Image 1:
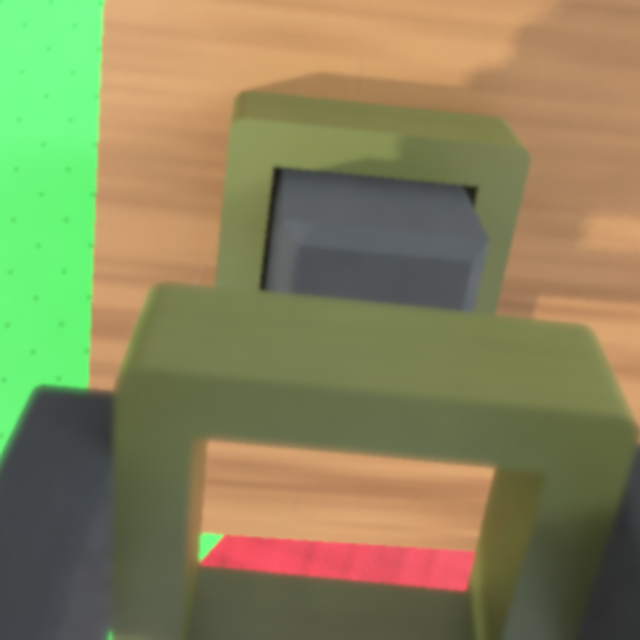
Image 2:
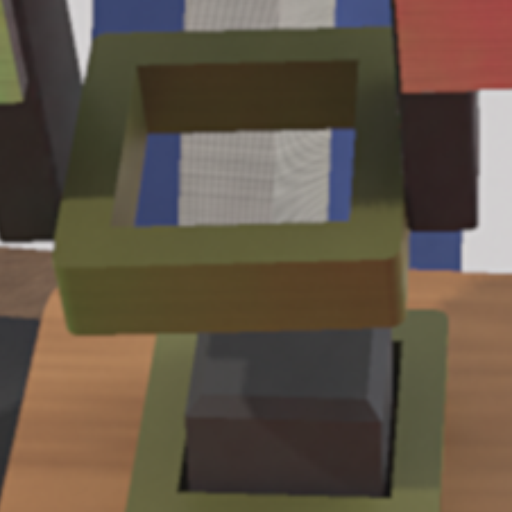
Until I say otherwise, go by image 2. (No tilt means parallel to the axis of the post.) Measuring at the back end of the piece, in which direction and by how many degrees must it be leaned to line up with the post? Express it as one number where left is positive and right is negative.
-4°

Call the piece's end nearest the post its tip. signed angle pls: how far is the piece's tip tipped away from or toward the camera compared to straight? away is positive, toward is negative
+2°

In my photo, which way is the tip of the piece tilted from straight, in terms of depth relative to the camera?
Away from the camera

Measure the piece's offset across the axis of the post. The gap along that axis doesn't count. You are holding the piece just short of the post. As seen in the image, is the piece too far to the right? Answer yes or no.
No

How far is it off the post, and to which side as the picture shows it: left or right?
4.7 mm to the left

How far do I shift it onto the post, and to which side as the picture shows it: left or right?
4.7 mm to the right

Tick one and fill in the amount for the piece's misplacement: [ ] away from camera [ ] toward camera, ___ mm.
Toward camera, 0.9 mm

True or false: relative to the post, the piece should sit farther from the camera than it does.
True
